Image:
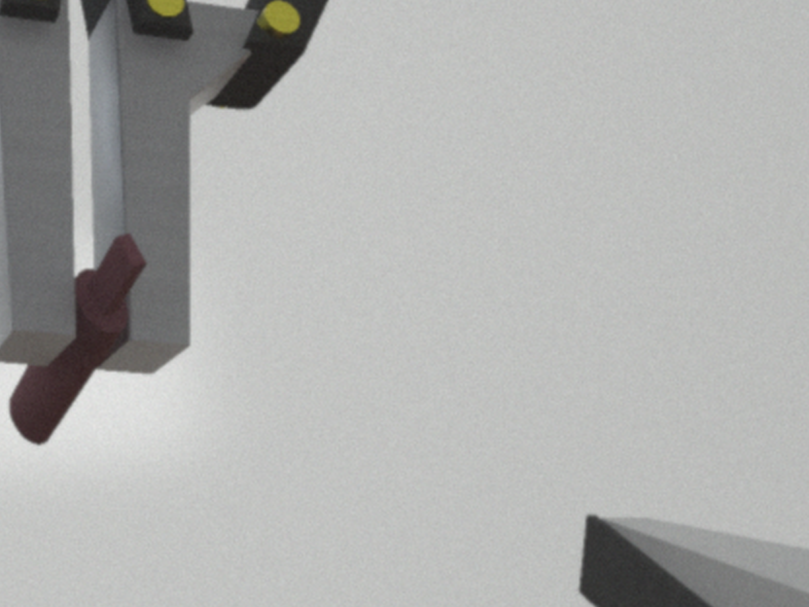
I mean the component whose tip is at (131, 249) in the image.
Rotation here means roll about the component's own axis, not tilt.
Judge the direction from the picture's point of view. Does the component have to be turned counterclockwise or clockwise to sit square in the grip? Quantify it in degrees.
clockwise, 23°
